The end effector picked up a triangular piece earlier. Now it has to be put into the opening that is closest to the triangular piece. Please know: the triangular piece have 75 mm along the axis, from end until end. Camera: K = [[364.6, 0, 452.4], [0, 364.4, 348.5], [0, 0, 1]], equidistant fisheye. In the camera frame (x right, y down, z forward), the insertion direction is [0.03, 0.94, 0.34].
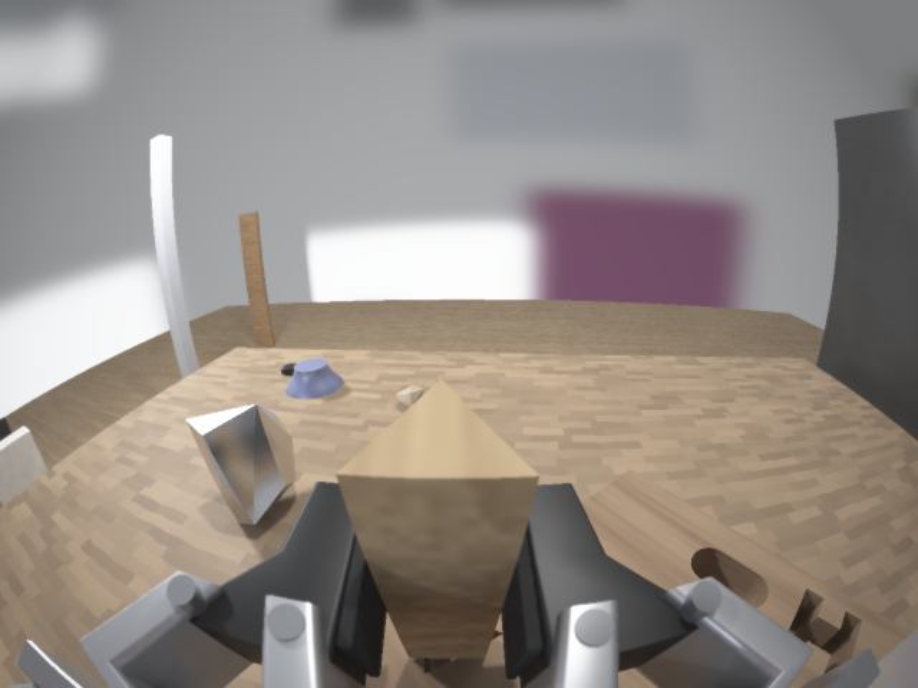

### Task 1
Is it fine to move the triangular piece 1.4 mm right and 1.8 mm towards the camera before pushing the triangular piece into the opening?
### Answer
No. That move goes the wrong way. Tilt the triangular piece's top 9 deg away from the camera, pivoting on its tip. Twist it 30 deg counterclockwise, as seen from its top. Shift the triangular piece 1.4 mm right and 1.8 mm away from the camera. Then guide it straight in.

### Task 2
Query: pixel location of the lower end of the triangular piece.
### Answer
(447, 639)

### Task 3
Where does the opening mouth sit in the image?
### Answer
(452, 635)

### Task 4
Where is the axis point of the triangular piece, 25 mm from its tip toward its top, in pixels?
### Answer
(445, 609)

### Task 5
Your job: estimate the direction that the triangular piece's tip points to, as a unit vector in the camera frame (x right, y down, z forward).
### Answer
[0.00, 0.88, 0.48]

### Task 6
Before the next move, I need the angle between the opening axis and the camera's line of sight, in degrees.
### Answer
25

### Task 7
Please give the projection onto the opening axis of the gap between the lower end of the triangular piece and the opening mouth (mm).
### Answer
1.3

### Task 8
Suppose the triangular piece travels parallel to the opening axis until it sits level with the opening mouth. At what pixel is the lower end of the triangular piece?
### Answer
(447, 641)

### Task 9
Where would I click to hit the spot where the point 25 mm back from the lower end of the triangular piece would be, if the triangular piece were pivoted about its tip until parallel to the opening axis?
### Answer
(441, 593)

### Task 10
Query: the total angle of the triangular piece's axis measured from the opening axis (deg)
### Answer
9
